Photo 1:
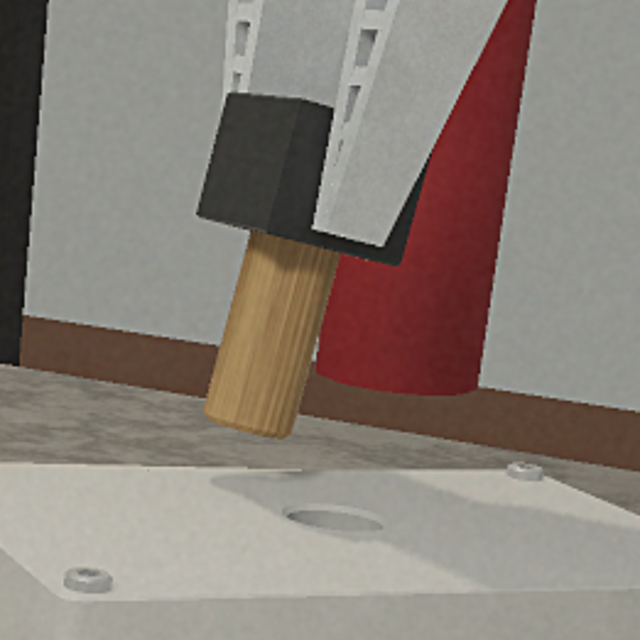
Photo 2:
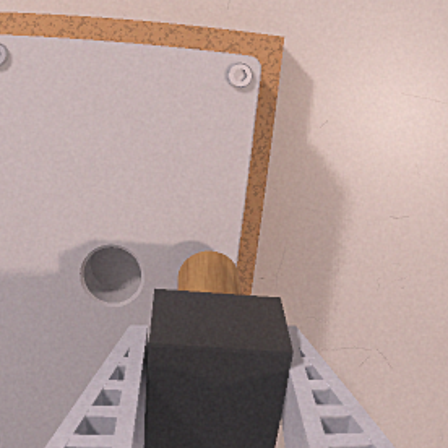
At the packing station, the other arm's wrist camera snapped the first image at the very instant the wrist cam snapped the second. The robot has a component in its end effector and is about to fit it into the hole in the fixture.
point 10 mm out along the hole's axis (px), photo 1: (343, 458)
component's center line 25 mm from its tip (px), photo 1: (282, 290)
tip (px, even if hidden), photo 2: (208, 276)
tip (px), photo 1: (245, 428)
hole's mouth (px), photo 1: (335, 517)
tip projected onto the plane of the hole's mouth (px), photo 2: (207, 267)
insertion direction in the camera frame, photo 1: [-0.09, 0.96, 0.27]
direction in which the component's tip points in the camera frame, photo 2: [0.00, -0.47, 0.89]
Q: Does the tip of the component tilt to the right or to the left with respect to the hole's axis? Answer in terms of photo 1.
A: left
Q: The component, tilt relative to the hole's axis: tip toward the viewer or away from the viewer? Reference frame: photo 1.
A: toward
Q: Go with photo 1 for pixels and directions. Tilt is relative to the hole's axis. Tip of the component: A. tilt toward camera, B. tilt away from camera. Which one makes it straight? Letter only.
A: B
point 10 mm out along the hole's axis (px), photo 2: (107, 286)
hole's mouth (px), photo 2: (112, 276)
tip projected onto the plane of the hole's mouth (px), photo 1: (239, 479)
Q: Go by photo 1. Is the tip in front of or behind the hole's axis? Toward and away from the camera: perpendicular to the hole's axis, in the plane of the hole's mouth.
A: behind
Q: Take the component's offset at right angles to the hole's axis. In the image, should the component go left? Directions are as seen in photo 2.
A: Yes
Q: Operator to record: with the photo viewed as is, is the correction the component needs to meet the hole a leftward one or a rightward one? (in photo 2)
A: Leftward
